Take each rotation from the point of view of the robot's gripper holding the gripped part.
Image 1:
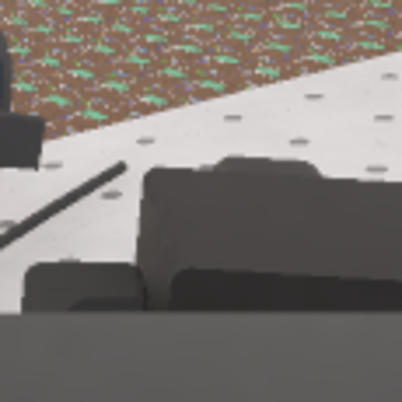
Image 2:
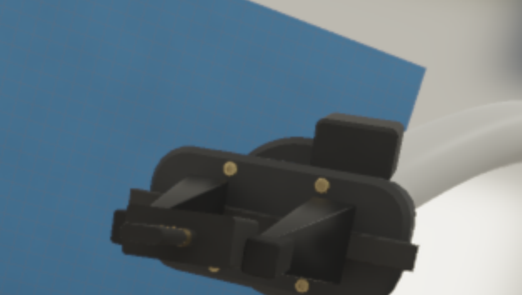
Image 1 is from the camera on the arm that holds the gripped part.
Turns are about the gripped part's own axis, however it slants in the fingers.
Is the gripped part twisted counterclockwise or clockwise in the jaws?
clockwise
